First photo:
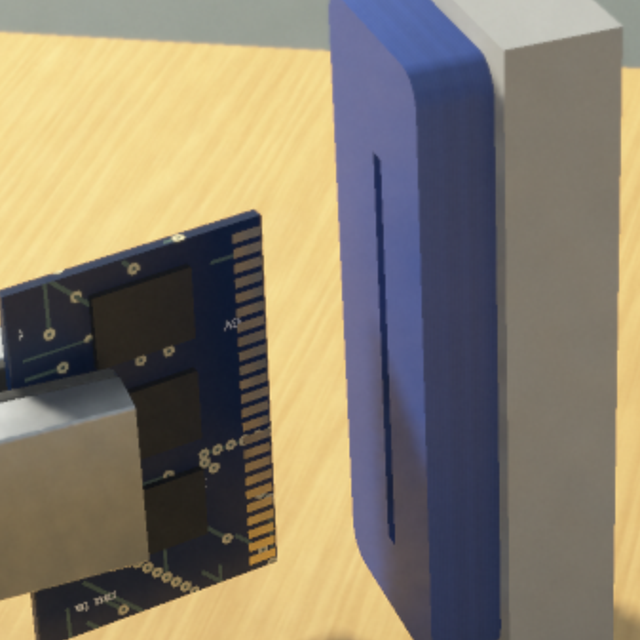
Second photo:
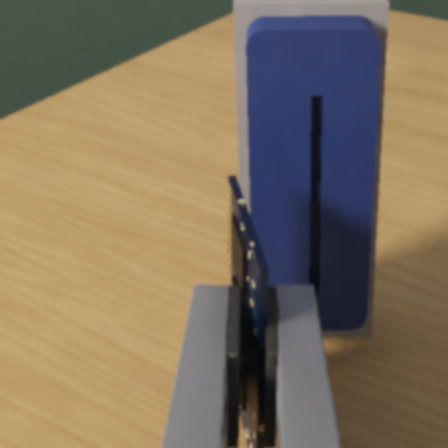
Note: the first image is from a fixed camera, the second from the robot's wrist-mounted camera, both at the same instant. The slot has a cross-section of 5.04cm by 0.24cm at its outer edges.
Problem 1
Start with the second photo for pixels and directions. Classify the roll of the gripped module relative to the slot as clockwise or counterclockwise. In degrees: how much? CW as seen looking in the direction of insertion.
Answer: Clockwise, 2 degrees
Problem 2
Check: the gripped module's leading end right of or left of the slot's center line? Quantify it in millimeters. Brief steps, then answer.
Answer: Leading end at [231, 276], slot at [315, 202]
Gap along the axis ≈ 8.7 mm
Pushed straight in, it lands at [233, 253]
Its miss has a component of 83.2 px left
Scale that way ≈ 4.55 px/mm
Offset = 83.2 / 4.55 = 18.3 mm
Final answer: Left, 18.3 mm
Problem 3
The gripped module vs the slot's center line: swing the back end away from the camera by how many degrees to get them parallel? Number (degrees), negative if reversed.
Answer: 0
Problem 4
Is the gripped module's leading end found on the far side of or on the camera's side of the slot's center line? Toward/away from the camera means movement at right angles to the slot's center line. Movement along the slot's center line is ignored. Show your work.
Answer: The second photo: leading end at [231, 276], slot at [315, 202]
The first photo: leading end at [267, 392], slot at [384, 356]
Let g be the gap along the axis, d the offset away from the second photo's camera, and s the offset to the right in the second photo
s ≈ -18.3 mm
In the second photo it looks 13.9 mm out along the axis: 0.52 g + 0.85 d + 0.08 s = 13.9
In the first photo it looks 14.6 mm out along the axis: 0.96 g + 0.15 d - 0.24 s = 14.6
Solving: g = 8.6 mm, d = 12.8 mm
Final answer: Far side
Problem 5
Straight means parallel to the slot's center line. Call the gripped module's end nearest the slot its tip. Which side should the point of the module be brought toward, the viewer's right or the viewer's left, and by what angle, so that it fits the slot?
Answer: The viewer's right, 11°
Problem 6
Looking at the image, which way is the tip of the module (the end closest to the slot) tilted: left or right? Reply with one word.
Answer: left
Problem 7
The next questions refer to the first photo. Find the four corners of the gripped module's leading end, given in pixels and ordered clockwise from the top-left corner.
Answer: [255, 212], [262, 218], [278, 557], [271, 551]
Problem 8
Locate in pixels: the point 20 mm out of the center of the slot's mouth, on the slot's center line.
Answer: [214, 394]
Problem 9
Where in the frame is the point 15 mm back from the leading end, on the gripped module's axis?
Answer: [156, 430]
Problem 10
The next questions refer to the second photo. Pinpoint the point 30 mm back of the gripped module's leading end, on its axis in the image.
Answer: [258, 372]
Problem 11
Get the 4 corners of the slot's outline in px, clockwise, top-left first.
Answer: [311, 96], [322, 95], [319, 296], [309, 296]
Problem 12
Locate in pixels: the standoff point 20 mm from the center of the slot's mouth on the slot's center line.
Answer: [321, 255]
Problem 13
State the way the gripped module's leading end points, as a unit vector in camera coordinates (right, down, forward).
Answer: [-0.23, -0.42, 0.88]
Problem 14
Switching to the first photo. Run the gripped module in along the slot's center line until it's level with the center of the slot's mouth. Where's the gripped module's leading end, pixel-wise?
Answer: [335, 376]
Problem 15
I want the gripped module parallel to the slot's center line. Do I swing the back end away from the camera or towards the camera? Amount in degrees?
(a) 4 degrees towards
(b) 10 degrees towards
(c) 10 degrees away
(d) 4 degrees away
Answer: c
